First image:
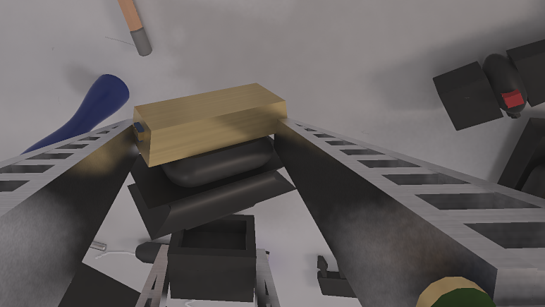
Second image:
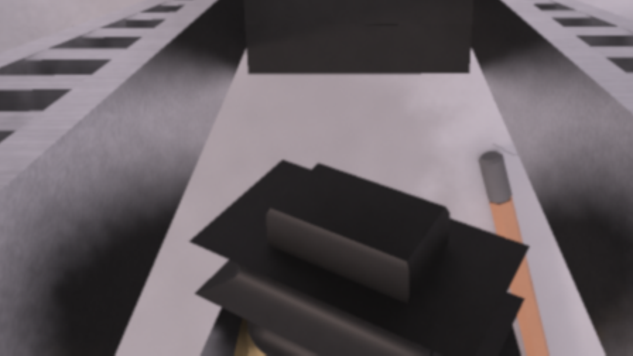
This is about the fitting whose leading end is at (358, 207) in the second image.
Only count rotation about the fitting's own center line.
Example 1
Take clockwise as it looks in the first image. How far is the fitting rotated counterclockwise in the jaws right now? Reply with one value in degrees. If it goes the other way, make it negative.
25
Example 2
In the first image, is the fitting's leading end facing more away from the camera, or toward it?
Away
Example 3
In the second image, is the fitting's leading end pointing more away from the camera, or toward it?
Toward
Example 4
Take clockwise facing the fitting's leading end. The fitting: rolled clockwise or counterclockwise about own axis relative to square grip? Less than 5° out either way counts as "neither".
Clockwise
